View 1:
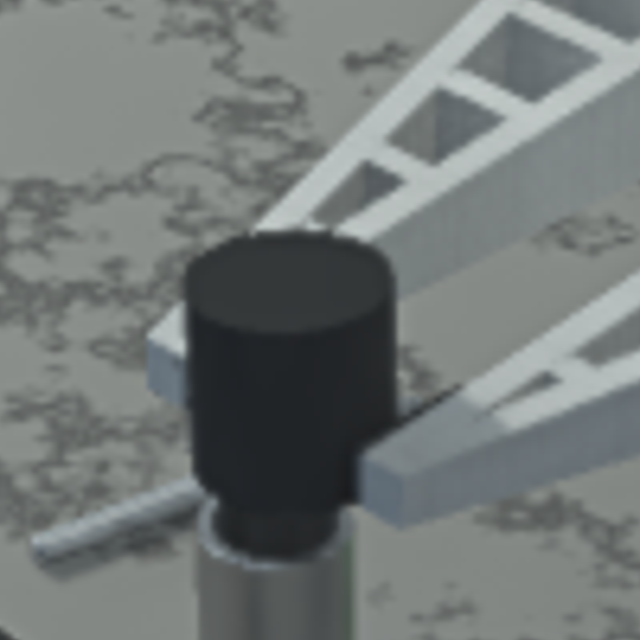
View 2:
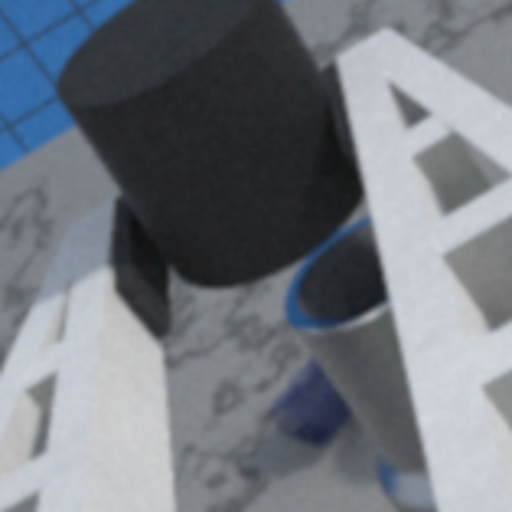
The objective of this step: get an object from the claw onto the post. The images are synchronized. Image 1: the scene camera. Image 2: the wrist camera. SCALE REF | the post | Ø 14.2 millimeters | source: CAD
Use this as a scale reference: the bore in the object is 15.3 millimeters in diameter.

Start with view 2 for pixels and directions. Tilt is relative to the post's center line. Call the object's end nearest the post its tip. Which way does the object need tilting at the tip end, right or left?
Right

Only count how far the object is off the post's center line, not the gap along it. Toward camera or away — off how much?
1.4 mm away from the camera.

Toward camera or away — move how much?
1.4 mm toward the camera.

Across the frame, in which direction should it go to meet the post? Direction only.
right

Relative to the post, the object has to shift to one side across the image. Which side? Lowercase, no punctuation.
right

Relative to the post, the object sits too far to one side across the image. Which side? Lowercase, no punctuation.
left
